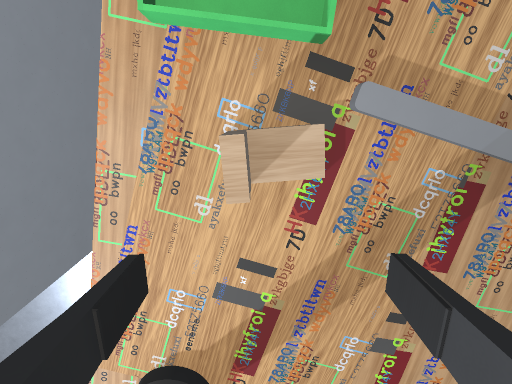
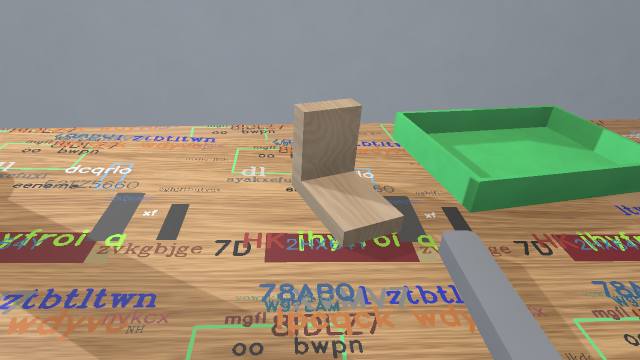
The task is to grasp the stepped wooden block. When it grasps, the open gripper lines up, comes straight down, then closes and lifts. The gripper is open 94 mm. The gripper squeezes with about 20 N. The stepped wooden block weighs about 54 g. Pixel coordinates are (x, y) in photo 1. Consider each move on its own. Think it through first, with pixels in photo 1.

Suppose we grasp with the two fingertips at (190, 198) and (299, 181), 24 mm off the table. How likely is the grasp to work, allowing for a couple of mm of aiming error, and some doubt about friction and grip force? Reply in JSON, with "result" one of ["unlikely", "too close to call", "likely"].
Way in: clear.
The fingers overlap it by 44 mm from their tips.
Width at the pads: 16 mm
Once gripped, the pads press on it head-on.
Weight: about 54 g
Center of mass: (259, 158), 28 mm horizontally from the middle of where it's gripped
The pads can hold that.
Answer: {"result": "likely"}

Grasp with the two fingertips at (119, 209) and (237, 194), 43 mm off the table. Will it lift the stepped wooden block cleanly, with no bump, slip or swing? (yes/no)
Way in: a finger hits the stepped wooden block at (235, 192).
Answer: no
